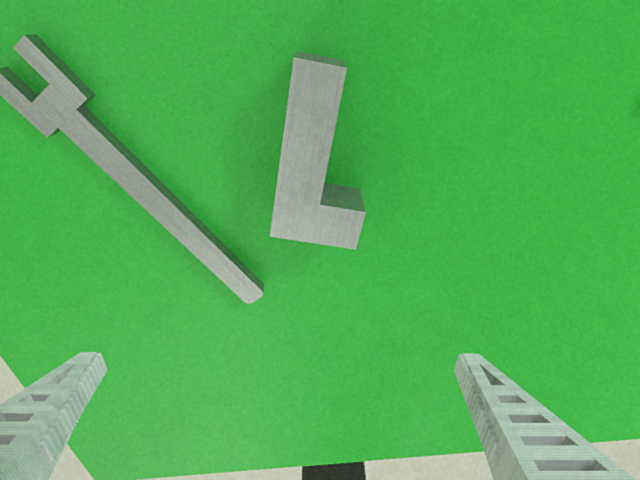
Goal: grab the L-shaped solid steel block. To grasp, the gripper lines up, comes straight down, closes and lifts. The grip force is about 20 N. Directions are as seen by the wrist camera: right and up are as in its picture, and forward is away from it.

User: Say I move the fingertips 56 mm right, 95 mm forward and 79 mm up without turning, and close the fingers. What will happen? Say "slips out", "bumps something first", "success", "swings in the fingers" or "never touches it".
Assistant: bumps something first

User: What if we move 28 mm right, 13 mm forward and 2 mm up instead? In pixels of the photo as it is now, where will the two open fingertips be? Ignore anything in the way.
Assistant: (212, 340) and (526, 342)
